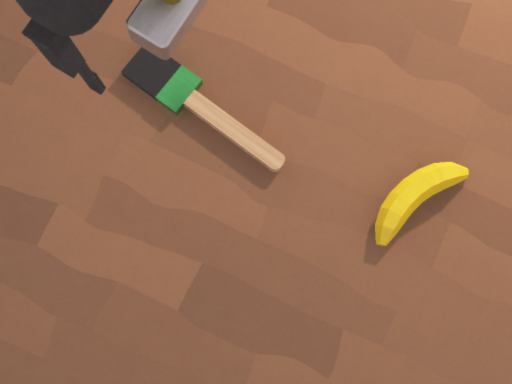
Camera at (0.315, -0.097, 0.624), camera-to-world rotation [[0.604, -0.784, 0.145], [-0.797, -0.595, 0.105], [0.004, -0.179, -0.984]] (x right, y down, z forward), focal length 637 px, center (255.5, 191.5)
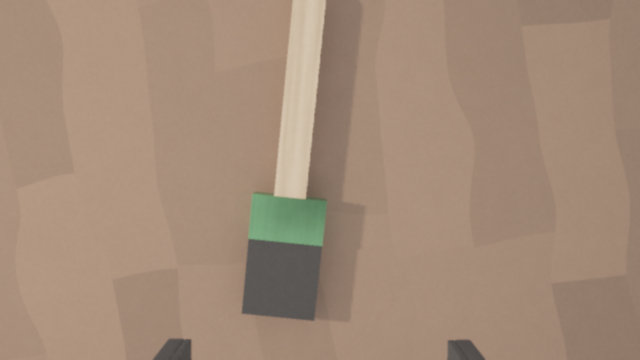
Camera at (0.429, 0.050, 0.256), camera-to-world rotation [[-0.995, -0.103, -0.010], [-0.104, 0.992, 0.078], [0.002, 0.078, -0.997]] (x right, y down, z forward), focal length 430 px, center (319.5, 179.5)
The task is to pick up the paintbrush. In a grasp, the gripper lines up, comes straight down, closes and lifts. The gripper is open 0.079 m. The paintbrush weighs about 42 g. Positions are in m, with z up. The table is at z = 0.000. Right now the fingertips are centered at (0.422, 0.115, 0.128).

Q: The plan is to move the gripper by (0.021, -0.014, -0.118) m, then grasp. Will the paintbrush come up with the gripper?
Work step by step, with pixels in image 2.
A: Open fingertips: (217, 230) and (353, 231)
Their height above the table: 0.009 m
Way in: clear.
The fingers overlap it by 0.004 m from their tips.
Width at the pads: 0.043 m
Once gripped, the pads press on it head-on.
Weight: about 42 g
Center of mass: (291, 188), 0.026 m horizontally from the middle of where it's gripped
The pads can hold that.
Answer: Yes.
